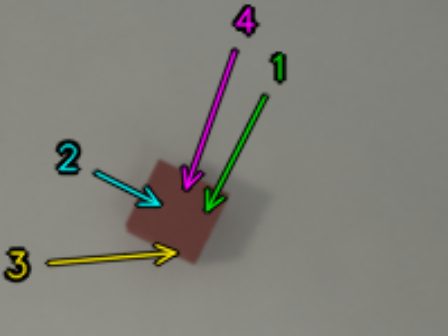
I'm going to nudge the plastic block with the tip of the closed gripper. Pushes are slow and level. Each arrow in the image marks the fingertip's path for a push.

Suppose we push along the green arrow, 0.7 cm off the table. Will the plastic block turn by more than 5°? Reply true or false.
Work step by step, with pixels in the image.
The push goes from (264, 96) to (207, 209).
In the image, it goes mostly down.
The center of mass is at (177, 213).
The push's line passes right of the center of mass.
Pushing down, right of the center of mass, turns it clockwise.
Answer: true
